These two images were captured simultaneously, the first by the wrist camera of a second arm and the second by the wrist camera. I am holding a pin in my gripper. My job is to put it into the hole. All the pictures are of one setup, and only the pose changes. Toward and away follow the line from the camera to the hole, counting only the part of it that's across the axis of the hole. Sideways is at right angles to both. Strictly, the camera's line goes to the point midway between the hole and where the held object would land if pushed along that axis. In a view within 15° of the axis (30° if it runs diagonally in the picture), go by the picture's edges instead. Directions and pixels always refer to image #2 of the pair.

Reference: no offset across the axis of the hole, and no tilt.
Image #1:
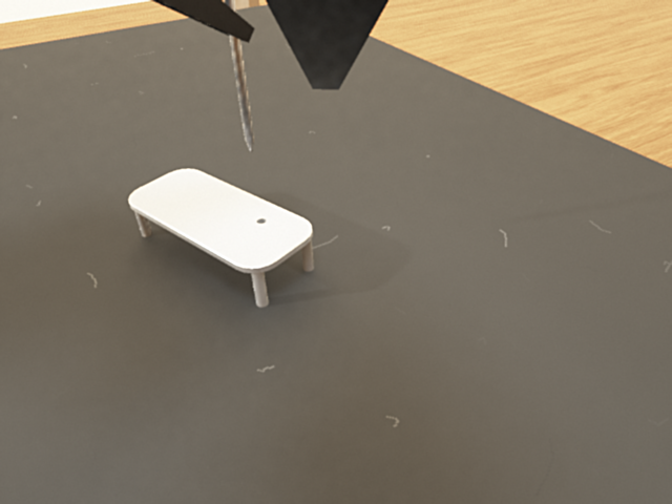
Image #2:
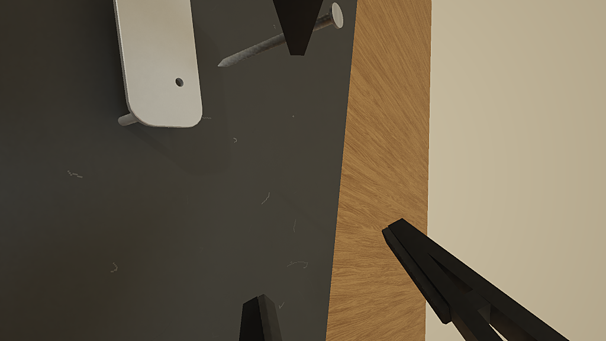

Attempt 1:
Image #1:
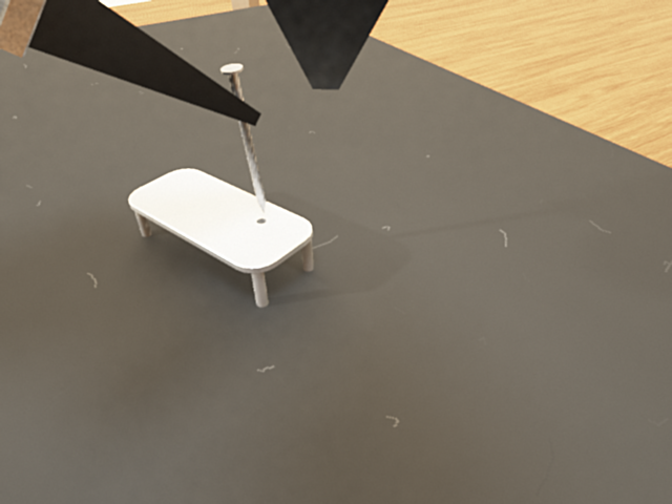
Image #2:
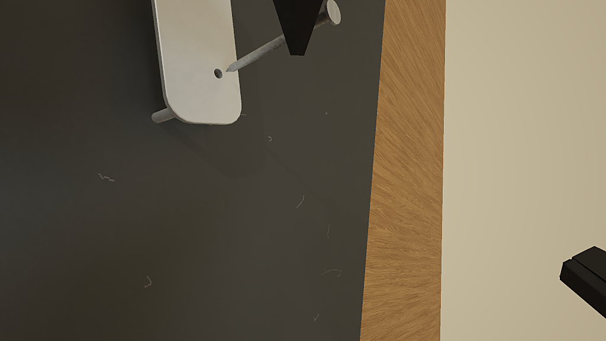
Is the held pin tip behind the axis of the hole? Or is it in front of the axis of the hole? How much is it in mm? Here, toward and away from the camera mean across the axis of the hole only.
Behind, 3.0 mm
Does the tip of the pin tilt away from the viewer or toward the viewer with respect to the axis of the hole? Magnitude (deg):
Away, 2.2°
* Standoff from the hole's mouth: 2.4 mm

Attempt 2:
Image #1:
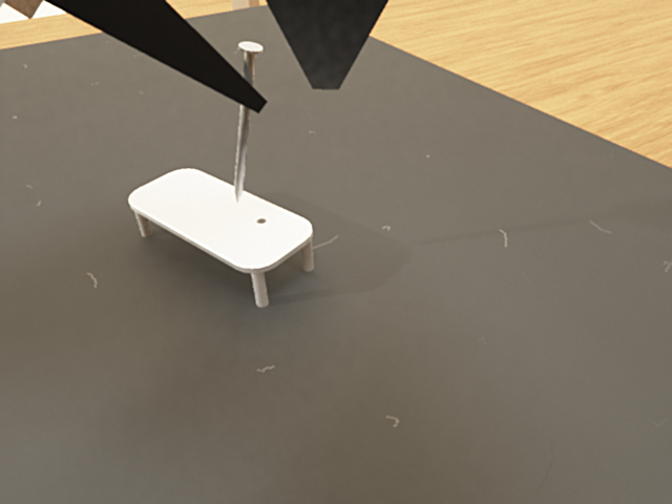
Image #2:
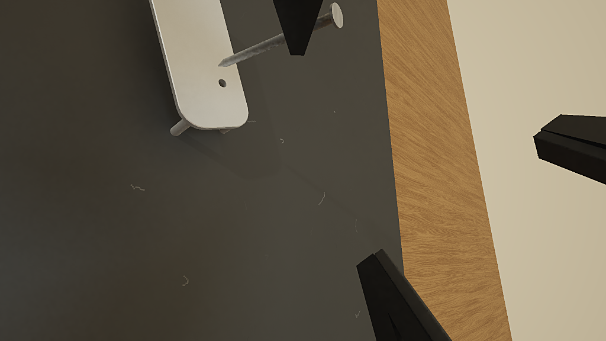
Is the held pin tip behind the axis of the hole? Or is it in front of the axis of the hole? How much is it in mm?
In front, 7.3 mm
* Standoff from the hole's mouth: 14.3 mm

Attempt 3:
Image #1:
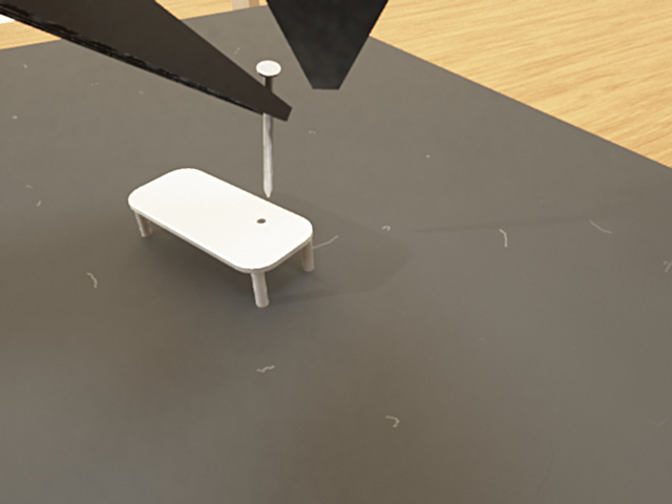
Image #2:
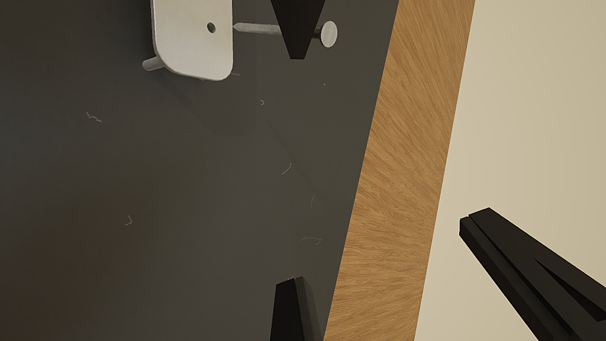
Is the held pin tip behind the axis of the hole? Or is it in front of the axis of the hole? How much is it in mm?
Behind, 5.5 mm
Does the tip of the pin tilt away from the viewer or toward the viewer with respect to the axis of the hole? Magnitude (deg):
Away, 14.0°
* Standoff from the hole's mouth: 9.2 mm

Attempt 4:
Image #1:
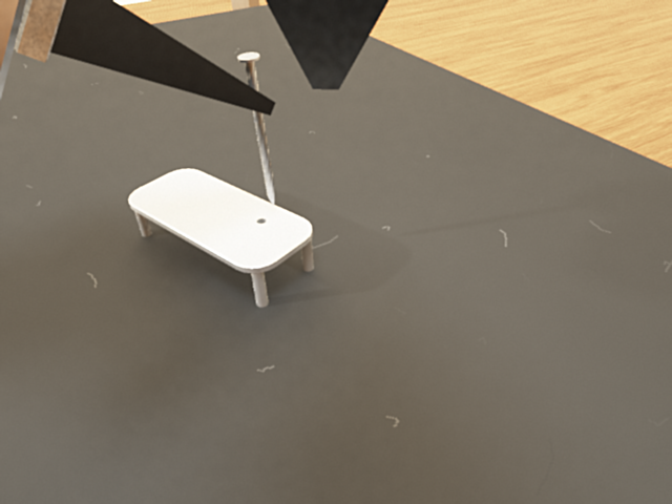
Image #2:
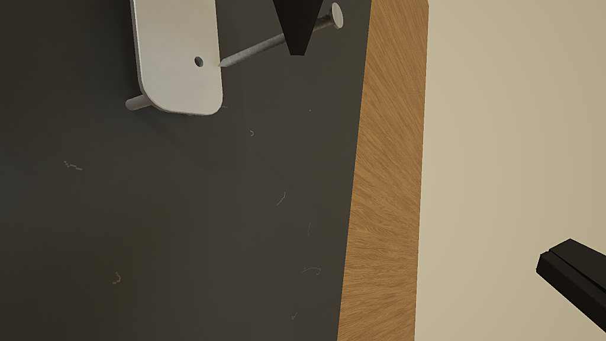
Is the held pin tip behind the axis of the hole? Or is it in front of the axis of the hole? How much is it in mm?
Behind, 5.0 mm
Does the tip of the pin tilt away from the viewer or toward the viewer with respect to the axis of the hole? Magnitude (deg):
Away, 0.6°
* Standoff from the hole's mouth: 5.5 mm

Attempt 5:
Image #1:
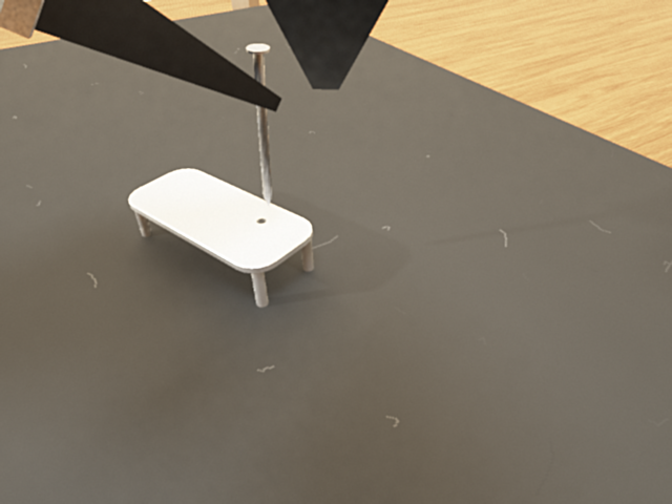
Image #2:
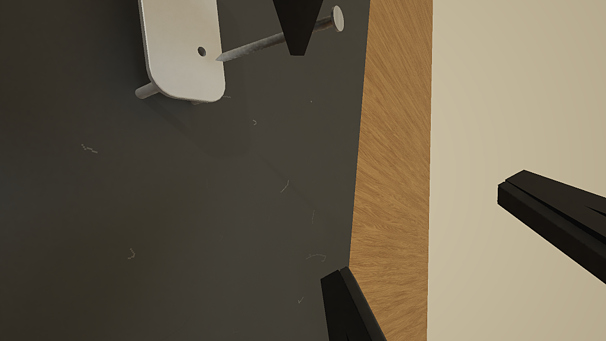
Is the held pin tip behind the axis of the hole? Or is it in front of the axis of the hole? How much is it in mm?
In front, 5.2 mm
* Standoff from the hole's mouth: 11.7 mm
